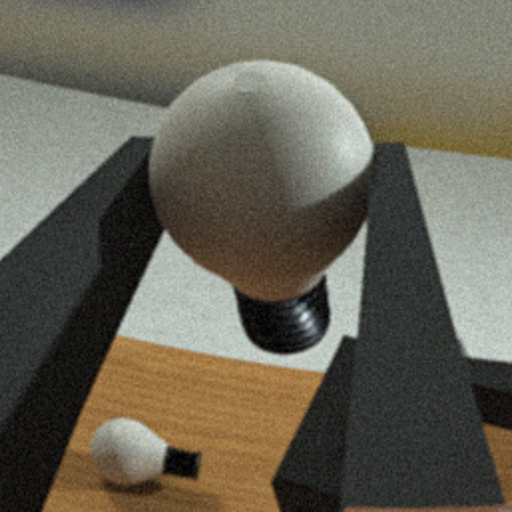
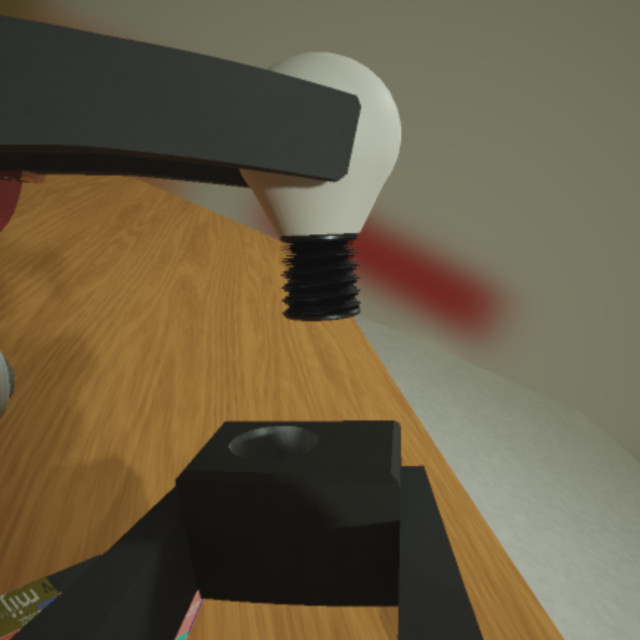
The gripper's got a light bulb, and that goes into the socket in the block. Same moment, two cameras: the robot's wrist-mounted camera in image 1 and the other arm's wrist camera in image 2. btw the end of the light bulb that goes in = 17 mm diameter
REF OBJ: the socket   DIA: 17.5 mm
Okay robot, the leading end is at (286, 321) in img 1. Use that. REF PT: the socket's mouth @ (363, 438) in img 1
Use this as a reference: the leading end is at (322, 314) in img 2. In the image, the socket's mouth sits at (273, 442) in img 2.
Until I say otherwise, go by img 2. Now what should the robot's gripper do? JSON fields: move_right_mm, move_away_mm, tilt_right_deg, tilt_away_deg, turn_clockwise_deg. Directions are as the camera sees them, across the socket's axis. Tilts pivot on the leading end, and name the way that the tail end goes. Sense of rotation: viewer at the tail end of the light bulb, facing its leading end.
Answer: {"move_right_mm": -11.5, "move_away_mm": -15.2, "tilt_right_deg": 0, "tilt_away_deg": 0, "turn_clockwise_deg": 0}
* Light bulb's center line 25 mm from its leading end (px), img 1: (271, 230)
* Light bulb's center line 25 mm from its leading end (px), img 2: (317, 195)
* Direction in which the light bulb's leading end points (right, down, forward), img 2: [0.02, 0.97, 0.23]
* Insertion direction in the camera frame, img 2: [0.02, 0.97, 0.23]
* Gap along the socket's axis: 22 mm
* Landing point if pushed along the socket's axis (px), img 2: (327, 412)
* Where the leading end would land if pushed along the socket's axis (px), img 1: (297, 382)
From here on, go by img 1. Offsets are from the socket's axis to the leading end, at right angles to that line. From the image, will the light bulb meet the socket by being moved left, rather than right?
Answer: No
